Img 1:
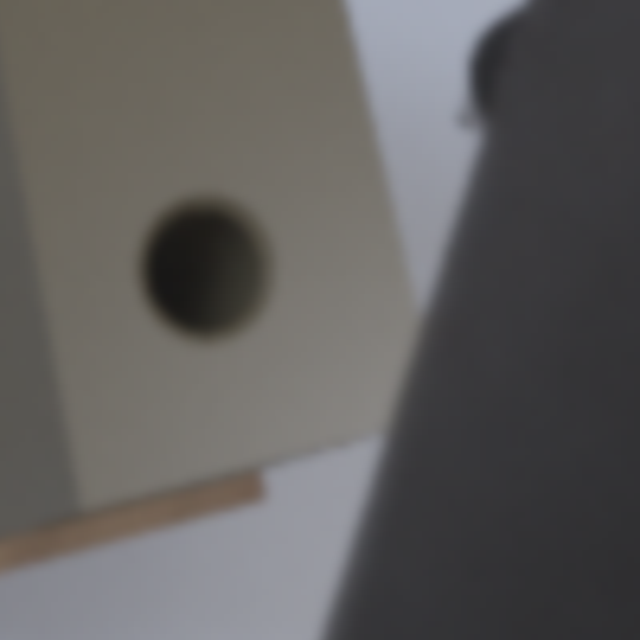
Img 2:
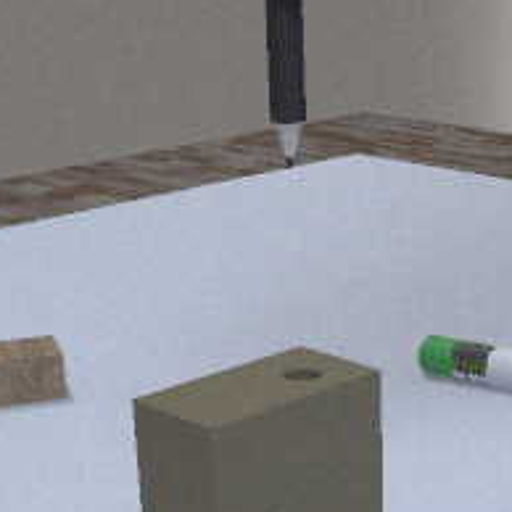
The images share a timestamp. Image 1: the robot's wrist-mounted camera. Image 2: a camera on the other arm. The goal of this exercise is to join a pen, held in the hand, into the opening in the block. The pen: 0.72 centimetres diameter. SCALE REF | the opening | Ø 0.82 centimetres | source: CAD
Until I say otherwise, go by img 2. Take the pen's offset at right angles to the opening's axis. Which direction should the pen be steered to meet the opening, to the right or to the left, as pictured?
It should be steered to the right.
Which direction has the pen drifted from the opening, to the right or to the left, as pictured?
It has drifted to the left.
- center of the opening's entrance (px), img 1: x=207, y=268
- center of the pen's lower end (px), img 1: x=463, y=121
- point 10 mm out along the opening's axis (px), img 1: x=254, y=243
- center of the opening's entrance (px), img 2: x=302, y=373
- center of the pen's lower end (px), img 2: x=289, y=168
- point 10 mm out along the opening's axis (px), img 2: x=300, y=328
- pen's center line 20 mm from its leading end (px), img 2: x=286, y=67
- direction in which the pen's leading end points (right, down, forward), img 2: [0.03, 0.92, 0.40]
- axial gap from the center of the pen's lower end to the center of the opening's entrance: 43.9 mm
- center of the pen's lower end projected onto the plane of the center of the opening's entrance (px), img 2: x=297, y=373
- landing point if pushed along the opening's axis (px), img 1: x=215, y=254
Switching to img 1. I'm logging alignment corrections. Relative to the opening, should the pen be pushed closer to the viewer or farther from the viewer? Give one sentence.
It should be pushed closer to the viewer.
